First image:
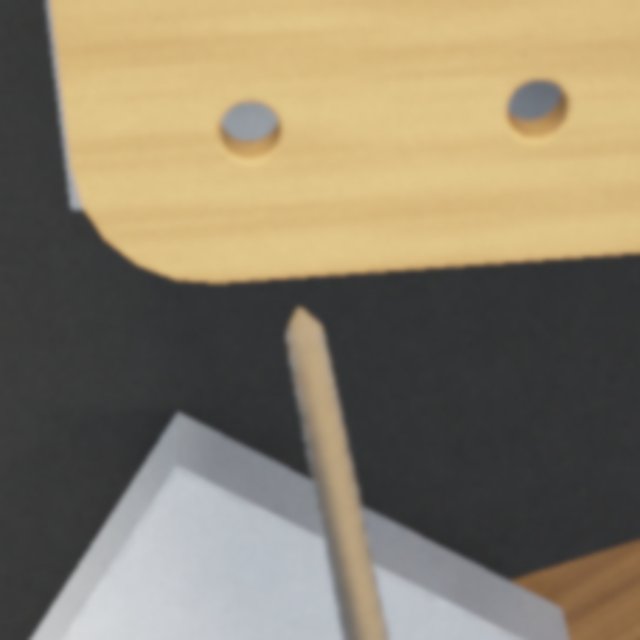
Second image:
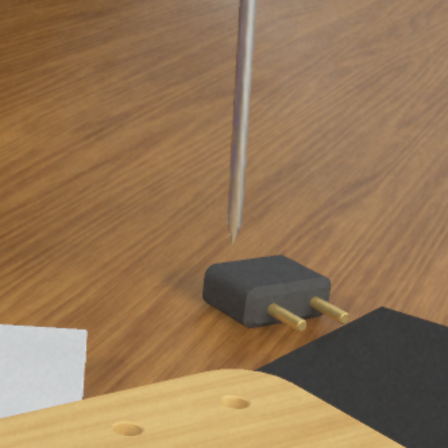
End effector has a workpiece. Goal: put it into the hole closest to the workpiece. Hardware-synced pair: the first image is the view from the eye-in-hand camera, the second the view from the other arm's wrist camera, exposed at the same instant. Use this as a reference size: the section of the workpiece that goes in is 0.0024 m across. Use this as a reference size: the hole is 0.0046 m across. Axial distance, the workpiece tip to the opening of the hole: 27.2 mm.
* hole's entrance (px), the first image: (249, 132)
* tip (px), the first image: (299, 310)
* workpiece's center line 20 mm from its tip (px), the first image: (330, 461)
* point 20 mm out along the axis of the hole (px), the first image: (253, 243)
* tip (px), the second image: (233, 244)
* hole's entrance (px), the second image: (235, 402)
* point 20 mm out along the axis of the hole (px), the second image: (248, 288)
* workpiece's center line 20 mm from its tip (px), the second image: (240, 117)
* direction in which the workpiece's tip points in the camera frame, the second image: [-0.01, 0.89, 0.46]
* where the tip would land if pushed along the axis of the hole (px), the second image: (215, 401)
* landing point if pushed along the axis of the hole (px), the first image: (288, 151)

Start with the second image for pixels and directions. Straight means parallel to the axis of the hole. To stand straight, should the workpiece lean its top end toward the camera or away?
away

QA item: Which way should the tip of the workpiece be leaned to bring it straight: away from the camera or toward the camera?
The tip should be leaned 2° toward the camera.
